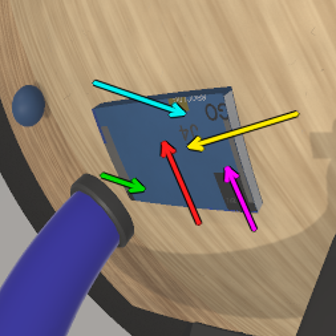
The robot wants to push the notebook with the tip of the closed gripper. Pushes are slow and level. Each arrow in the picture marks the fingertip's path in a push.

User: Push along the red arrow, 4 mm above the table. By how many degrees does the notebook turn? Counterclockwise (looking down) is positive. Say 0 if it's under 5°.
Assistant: 0
